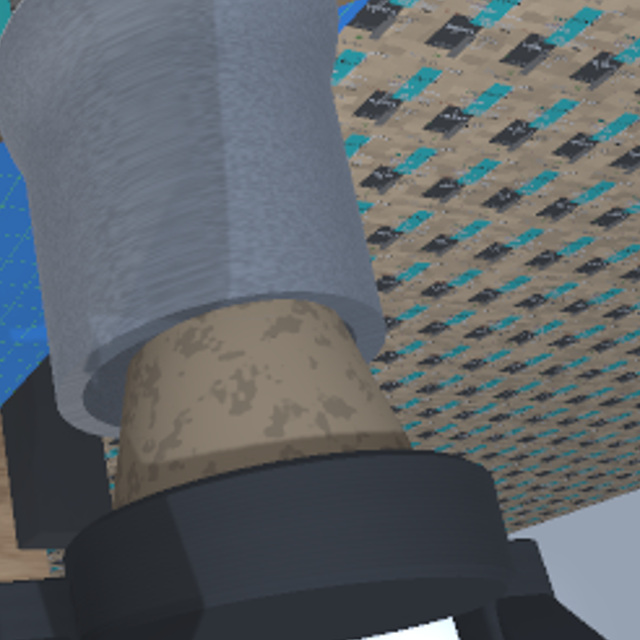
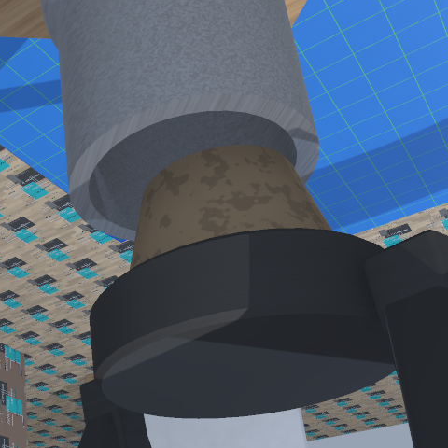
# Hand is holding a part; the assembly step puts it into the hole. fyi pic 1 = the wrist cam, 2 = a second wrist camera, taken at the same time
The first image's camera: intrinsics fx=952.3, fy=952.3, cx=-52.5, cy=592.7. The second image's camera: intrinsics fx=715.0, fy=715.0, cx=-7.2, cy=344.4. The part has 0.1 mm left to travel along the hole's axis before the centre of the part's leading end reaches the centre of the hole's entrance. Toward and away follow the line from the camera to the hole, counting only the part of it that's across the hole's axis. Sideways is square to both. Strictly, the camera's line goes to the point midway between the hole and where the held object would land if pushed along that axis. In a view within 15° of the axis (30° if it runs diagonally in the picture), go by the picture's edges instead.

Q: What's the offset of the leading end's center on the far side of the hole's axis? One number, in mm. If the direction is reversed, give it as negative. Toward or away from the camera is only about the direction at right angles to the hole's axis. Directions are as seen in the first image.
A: -5.9
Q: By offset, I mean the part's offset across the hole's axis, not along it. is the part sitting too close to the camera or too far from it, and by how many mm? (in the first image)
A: too close to the camera, 5.9 mm
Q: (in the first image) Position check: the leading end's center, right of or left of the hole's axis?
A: right
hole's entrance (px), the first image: (214, 377)
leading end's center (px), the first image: (231, 355)
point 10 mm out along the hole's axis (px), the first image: (228, 451)
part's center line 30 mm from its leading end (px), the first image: (277, 597)
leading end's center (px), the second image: (216, 191)
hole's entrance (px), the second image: (189, 180)
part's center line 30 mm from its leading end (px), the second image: (243, 354)
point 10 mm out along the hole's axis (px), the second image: (197, 231)
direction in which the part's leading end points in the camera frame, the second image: [-0.02, -0.92, 0.39]
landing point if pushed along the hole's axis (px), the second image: (216, 191)
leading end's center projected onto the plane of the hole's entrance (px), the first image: (231, 353)
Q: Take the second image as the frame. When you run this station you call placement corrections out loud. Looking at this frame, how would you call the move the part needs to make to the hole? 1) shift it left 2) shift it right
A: 1
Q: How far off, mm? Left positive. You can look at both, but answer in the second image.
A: -4.0 mm
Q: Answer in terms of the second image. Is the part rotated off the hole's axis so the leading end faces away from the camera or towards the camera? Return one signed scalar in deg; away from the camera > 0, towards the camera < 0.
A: 0
